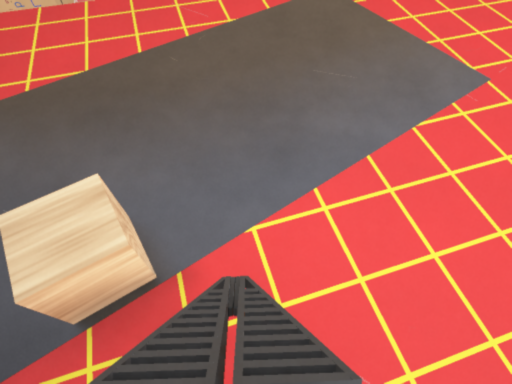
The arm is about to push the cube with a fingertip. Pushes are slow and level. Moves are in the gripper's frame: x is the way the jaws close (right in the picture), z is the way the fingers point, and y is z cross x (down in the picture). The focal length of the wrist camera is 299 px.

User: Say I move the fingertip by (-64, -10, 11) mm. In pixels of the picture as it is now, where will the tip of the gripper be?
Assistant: (117, 256)

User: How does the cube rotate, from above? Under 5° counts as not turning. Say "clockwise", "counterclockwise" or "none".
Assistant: none
